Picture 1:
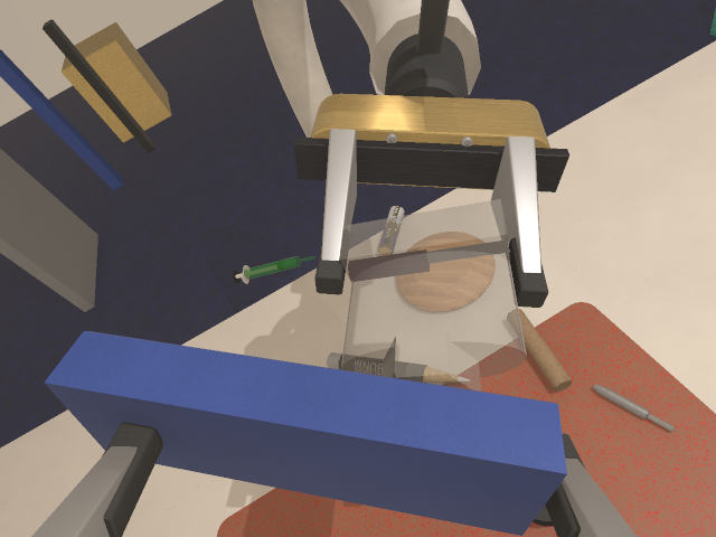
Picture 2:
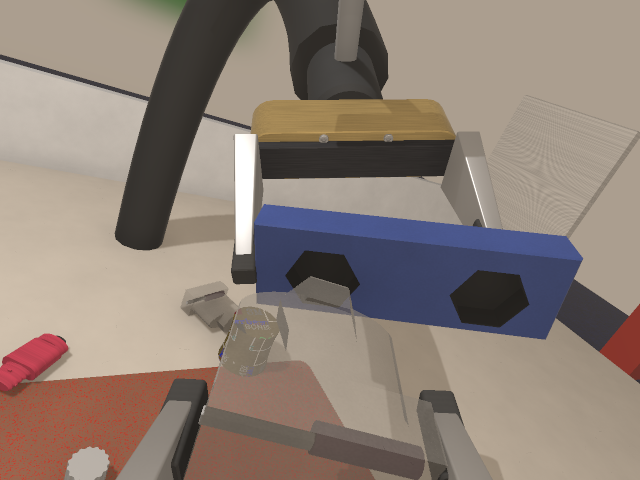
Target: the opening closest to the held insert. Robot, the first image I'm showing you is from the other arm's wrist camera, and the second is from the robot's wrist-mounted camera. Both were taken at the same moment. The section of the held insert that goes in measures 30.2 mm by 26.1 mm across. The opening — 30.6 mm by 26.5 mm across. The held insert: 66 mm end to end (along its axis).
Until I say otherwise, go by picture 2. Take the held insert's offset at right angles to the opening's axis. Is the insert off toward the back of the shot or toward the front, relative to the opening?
Toward the back

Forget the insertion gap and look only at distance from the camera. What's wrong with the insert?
Too far from the camera.

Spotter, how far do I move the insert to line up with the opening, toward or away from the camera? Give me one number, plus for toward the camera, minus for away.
+4.0 mm

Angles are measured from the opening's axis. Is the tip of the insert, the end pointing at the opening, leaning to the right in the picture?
No

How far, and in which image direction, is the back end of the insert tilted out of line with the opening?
5.3° to the right

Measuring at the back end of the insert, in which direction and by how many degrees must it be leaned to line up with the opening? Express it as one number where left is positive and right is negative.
+5.3°

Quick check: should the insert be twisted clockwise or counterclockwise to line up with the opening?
counterclockwise

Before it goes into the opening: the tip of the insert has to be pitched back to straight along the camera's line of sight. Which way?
Toward the lens

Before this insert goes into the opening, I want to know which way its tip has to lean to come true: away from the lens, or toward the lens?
Toward the lens

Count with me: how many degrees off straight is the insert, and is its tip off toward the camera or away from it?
3.8 degrees, away from the camera.
